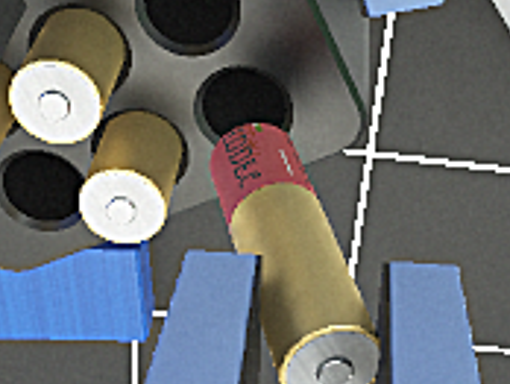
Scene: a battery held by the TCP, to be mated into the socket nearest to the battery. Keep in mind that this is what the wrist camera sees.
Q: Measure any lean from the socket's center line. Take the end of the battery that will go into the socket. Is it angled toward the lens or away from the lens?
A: Toward the lens
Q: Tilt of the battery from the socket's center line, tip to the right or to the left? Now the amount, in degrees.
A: 17 deg left
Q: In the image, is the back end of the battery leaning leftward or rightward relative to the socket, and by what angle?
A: Rightward, 17°
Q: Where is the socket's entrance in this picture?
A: (243, 111)
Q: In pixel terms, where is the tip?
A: (252, 160)
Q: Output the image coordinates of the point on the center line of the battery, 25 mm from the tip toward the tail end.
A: (288, 253)
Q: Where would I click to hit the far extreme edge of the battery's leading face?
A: (245, 196)
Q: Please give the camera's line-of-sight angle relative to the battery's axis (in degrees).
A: 35
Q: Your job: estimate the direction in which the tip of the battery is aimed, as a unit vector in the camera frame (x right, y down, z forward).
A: [-0.28, -0.63, 0.72]
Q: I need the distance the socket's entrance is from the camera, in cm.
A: 20.3 cm
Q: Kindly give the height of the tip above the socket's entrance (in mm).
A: 16.8
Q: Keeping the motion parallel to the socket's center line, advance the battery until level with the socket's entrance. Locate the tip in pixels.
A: (260, 112)
